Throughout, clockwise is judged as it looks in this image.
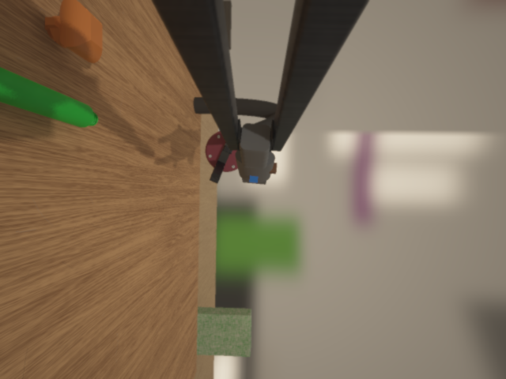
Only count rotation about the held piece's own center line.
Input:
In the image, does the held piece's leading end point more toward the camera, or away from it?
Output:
away

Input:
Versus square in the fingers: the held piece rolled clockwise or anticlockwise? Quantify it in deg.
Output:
clockwise, 4.3 degrees
